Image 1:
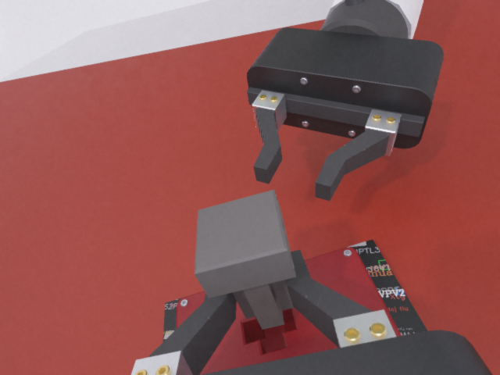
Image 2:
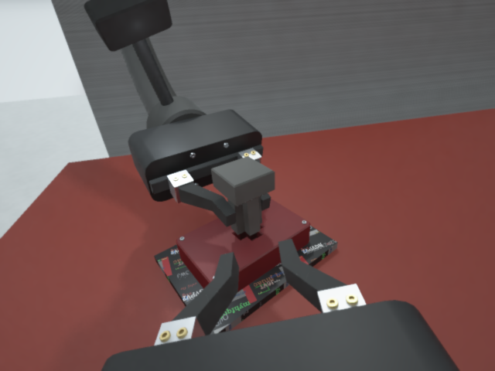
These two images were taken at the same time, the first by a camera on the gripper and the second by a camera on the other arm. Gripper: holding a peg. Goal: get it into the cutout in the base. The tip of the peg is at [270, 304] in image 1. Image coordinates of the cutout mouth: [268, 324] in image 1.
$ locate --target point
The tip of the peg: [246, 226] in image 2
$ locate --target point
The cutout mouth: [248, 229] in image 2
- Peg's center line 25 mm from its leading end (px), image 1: [257, 274]
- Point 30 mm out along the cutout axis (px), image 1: [252, 290]
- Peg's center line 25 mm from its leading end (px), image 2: [244, 203]
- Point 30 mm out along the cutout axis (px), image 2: [245, 202]
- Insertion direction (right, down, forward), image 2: [0.06, 0.85, 0.53]
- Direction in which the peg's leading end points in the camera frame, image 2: [0.06, 0.85, 0.53]
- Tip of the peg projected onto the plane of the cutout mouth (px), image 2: [247, 234]
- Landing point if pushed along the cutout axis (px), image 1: [274, 314]
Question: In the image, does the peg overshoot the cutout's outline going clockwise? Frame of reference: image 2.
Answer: Yes.
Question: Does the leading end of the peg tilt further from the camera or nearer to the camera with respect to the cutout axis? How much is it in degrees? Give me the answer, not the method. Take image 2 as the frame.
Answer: 0°
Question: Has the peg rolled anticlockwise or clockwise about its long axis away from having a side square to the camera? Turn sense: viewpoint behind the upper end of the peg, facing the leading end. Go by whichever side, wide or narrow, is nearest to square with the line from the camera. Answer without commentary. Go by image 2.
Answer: Anticlockwise
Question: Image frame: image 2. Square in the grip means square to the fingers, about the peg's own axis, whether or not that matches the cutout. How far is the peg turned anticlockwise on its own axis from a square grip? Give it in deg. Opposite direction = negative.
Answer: +1
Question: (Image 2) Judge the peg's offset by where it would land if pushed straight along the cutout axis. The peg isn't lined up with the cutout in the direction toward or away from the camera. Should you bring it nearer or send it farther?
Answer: Farther
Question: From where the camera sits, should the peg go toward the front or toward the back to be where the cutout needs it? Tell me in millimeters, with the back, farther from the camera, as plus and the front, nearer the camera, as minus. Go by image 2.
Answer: +6.1 mm
